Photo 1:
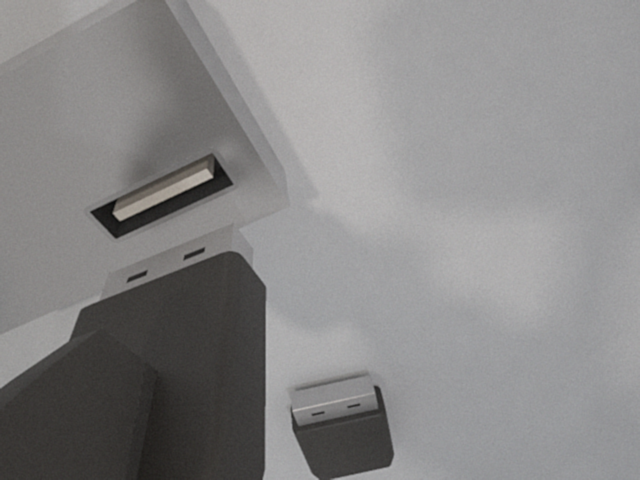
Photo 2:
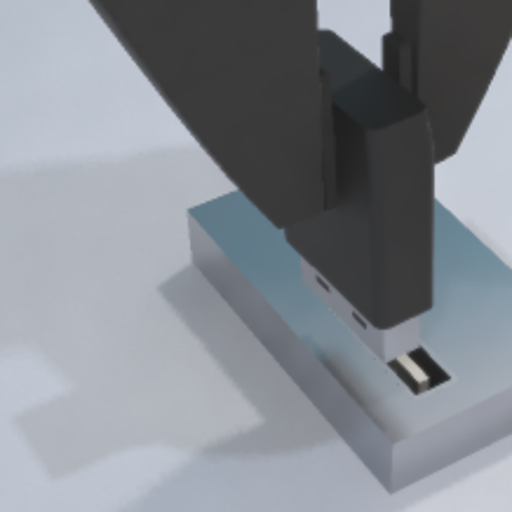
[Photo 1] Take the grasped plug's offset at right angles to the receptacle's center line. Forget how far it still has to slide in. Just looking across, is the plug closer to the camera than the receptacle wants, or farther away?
farther away
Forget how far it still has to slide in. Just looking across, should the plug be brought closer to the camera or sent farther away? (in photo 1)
closer
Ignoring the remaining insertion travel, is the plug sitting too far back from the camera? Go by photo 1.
Yes.
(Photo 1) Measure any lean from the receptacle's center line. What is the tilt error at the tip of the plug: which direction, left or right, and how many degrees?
Right, 2°
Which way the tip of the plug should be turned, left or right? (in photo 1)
It should be turned to the left.
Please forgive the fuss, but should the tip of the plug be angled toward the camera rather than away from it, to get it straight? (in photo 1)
No
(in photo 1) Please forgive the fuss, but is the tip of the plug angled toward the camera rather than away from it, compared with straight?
Yes
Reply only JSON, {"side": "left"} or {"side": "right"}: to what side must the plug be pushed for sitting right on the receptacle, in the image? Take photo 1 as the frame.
{"side": "left"}
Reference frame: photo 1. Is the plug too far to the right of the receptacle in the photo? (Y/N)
Y
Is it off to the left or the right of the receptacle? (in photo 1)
right
